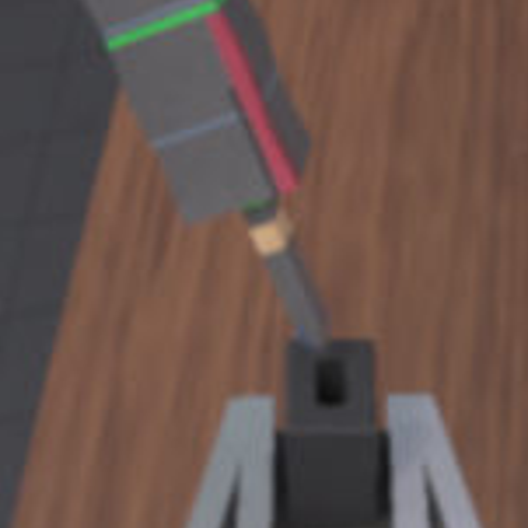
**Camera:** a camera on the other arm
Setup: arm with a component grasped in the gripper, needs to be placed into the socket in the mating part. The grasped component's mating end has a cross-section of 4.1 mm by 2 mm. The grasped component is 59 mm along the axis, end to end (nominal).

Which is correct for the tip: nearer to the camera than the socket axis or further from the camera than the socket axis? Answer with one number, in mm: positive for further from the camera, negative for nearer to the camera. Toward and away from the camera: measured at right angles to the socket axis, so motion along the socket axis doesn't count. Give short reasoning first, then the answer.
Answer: Tip at (321, 343), socket at (330, 382)
Gap along the axis ≈ 3.4 mm
Pushed straight in, it lands at (322, 369)
Its miss has a component of 13.6 px further from the camera
Scale that way ≈ 10.07 px/mm
Offset = 13.6 / 10.07 = 1.4 mm
Answer: 1.4

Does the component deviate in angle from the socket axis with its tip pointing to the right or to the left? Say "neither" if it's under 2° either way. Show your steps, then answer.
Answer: Tip at (321, 343)
20 mm back along its center line: (221, 116)
If it were straight, that would be at (317, 165)
The difference has a component of 98.8 px to the left
At about 13.99 px/mm, that's 98.8 / 13.99 = 7.1 mm
Its tail end leans asin(7.1 / 20) = 21° that way, so its tip points to the right
Answer: Right

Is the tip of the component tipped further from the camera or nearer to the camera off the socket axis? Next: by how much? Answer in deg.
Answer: Nearer, 27°

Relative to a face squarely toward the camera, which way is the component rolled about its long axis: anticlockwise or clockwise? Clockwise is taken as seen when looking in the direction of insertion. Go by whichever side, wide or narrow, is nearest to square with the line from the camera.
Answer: Clockwise
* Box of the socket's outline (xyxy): [314, 358, 347, 406]
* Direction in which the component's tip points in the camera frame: [0.38, 0.87, 0.33]
